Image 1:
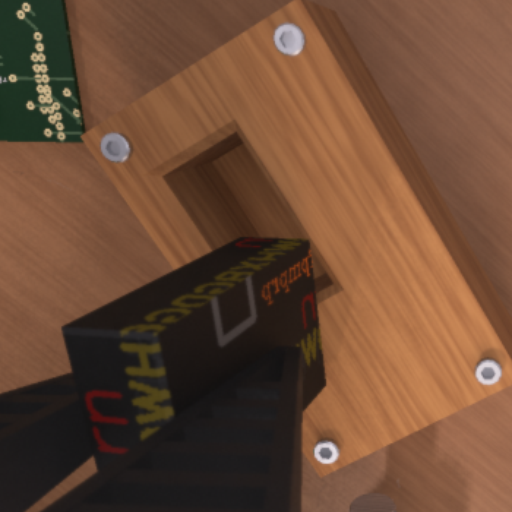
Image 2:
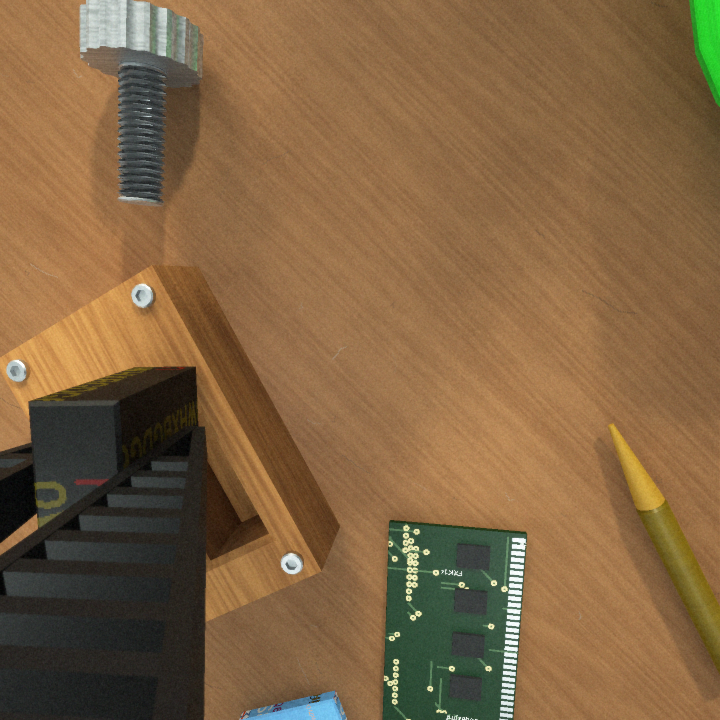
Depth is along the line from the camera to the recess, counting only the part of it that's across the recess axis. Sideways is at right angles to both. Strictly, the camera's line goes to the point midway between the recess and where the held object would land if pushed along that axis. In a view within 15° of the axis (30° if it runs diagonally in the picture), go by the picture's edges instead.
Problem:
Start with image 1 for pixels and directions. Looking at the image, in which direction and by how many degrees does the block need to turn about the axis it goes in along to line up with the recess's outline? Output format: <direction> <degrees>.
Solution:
counterclockwise 28
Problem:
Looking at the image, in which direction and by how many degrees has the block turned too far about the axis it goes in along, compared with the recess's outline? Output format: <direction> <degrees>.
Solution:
clockwise 28
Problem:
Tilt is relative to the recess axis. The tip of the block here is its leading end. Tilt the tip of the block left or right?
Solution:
Left
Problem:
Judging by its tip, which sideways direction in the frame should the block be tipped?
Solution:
Left
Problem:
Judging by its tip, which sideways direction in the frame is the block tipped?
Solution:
Right
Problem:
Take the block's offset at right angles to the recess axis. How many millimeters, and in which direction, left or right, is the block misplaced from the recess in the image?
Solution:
7.5 mm, right
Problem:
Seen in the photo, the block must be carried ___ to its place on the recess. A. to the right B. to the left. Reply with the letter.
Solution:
B
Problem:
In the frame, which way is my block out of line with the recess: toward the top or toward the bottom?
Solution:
bottom
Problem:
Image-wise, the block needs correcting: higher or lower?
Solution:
Higher
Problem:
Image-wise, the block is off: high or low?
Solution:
Low
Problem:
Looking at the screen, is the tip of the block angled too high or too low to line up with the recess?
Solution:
Too high
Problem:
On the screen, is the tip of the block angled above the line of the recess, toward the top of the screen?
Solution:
Yes
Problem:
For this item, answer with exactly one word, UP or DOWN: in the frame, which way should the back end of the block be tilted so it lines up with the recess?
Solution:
UP
